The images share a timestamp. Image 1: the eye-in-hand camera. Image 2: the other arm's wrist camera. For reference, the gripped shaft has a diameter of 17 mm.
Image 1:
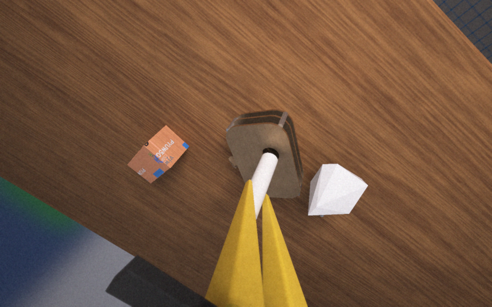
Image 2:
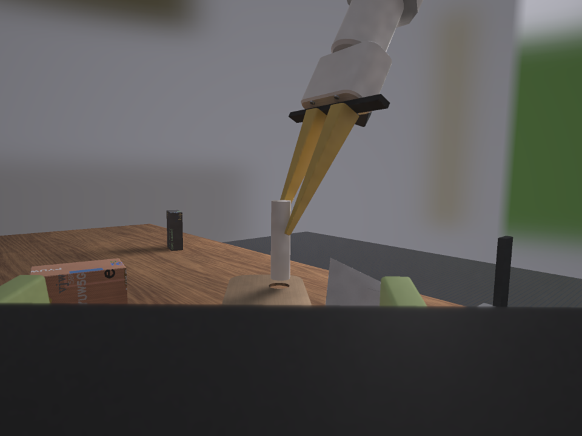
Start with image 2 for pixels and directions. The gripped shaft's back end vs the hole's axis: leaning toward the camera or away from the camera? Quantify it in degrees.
0.0°

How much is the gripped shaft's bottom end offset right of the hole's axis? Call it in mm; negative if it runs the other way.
0.9
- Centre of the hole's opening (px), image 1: (270, 154)
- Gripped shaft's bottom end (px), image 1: (269, 159)
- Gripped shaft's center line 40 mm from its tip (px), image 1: (257, 188)
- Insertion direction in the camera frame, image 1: [0.34, -0.63, 0.70]
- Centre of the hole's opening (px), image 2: (279, 285)
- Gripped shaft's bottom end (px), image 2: (280, 278)
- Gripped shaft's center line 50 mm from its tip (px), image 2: (280, 221)
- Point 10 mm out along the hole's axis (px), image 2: (279, 274)
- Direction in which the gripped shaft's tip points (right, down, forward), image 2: [-0.01, 0.99, 0.12]
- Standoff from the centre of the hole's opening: 7.0 mm
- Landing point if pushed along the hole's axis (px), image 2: (280, 285)
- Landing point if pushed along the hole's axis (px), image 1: (271, 154)

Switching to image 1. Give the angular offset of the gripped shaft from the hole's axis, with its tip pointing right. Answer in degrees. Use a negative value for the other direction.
0.0
